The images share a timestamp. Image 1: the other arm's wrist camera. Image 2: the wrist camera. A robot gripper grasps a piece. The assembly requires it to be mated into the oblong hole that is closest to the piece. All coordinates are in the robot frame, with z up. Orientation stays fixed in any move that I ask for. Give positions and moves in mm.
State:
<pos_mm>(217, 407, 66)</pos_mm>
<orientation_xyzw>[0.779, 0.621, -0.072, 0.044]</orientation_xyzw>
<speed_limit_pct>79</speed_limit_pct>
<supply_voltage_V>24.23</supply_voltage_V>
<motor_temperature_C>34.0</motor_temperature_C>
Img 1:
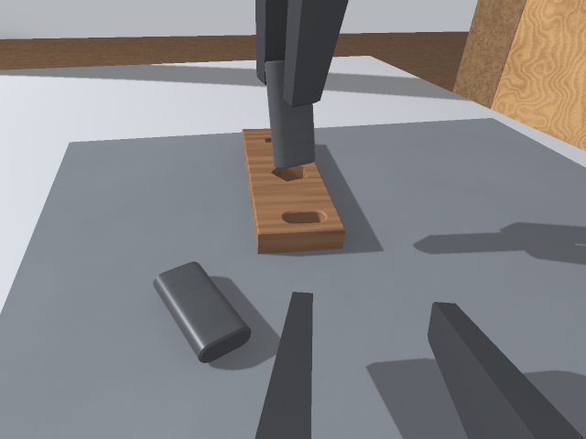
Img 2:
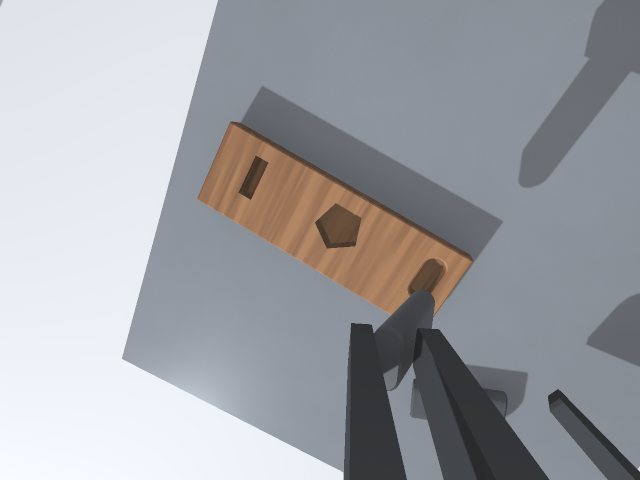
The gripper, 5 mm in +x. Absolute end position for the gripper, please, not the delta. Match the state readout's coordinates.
(222, 407, 66)
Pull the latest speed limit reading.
79%
